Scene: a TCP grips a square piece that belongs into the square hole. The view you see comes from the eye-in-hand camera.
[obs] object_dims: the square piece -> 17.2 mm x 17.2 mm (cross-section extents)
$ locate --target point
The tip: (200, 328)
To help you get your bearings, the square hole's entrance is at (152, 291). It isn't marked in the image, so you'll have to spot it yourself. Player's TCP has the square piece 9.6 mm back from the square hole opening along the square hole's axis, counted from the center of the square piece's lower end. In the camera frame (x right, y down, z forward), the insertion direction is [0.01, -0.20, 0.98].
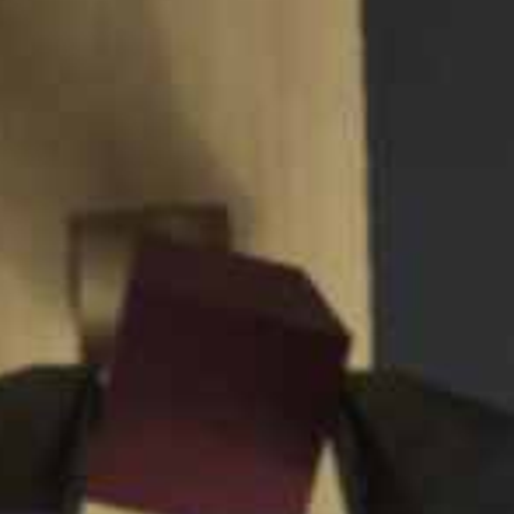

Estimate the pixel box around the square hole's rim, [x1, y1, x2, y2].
[66, 206, 235, 372]
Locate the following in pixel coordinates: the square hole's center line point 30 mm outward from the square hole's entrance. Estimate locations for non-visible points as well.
(138, 343)
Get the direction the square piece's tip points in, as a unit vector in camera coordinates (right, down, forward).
[-0.03, -0.21, 0.98]
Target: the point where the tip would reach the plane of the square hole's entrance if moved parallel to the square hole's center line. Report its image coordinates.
(201, 313)
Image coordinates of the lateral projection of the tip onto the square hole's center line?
(148, 305)
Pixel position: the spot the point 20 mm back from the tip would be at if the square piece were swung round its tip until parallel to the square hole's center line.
(199, 369)
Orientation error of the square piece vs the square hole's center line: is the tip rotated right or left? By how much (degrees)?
2 degrees left
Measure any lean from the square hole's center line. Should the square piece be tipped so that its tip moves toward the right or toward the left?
Its tip should move toward the right.
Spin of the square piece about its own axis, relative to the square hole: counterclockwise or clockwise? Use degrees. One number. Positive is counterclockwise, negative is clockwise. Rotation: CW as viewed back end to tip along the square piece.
-17
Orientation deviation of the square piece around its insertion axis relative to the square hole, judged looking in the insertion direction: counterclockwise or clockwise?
clockwise
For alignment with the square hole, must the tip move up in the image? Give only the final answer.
Yes
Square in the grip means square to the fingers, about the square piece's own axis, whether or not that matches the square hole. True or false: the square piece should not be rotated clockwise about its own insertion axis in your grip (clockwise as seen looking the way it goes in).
True
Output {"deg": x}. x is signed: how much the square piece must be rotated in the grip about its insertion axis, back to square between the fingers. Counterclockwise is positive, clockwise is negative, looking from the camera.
{"deg": 13}
